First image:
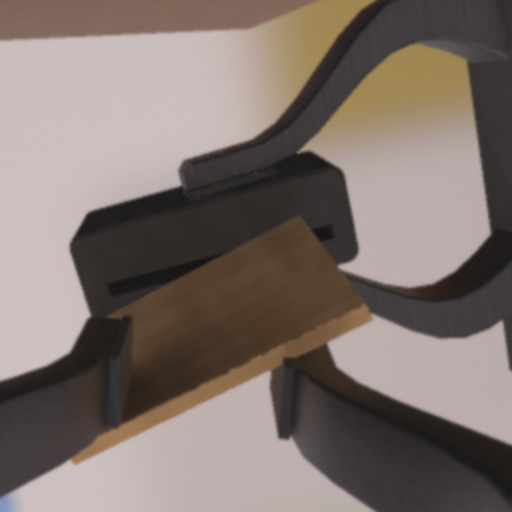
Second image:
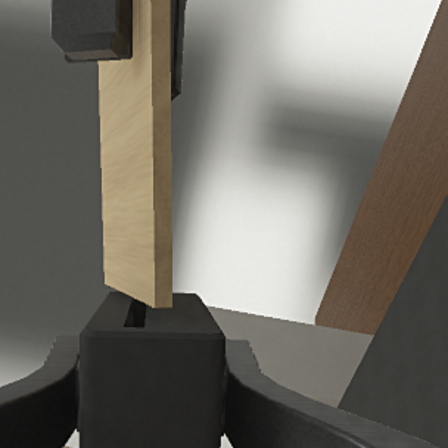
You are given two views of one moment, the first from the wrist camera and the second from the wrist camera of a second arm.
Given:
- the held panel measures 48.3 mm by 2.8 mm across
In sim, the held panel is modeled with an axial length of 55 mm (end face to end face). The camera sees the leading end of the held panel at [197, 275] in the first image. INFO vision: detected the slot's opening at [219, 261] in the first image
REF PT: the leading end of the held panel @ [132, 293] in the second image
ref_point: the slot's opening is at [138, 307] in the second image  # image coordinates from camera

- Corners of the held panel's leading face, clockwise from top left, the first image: [94, 322], [299, 214], [305, 226], [101, 332]
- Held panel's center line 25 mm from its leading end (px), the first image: [203, 317]
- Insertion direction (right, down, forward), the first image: [0.03, -0.33, 0.94]
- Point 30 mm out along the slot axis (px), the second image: [142, 135]
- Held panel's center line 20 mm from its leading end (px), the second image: [130, 184]
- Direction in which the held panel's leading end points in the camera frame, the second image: [0.02, 0.98, 0.19]
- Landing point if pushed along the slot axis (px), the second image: [132, 304]
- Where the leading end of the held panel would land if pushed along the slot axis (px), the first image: [196, 273]
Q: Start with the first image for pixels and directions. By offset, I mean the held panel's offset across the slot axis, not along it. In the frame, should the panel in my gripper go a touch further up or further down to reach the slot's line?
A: up
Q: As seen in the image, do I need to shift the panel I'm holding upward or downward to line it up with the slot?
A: upward
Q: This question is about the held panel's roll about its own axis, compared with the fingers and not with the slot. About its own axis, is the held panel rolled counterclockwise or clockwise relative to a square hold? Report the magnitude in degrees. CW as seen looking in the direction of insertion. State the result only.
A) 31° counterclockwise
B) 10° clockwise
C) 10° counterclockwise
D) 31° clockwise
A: A
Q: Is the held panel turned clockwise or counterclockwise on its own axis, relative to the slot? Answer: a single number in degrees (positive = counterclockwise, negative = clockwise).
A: +14
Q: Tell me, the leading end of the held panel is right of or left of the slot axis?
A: Left
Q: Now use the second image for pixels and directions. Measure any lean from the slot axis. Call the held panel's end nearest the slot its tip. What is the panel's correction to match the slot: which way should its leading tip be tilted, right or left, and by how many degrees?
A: Left, 2 degrees
